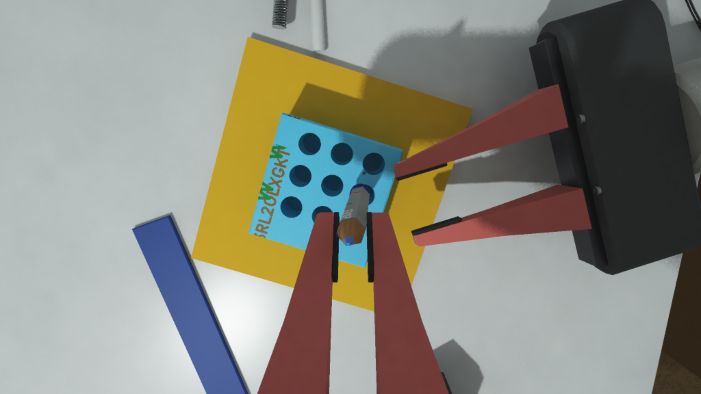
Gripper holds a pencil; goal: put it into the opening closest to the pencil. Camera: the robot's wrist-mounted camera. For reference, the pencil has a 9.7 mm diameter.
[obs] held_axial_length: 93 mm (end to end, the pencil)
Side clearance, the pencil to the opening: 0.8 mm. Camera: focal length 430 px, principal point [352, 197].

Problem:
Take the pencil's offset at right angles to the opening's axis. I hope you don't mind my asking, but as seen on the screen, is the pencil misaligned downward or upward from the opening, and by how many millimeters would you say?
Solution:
Upward, 2.2 mm
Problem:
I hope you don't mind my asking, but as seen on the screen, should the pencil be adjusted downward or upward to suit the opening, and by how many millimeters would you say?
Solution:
Downward, 2.2 mm
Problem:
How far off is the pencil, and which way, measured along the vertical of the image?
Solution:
2.2 mm toward the top
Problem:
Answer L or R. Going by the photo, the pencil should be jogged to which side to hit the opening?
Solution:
R
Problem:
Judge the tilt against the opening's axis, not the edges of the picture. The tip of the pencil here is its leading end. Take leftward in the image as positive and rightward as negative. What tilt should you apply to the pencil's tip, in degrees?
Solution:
3.0°
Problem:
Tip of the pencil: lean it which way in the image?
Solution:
Left
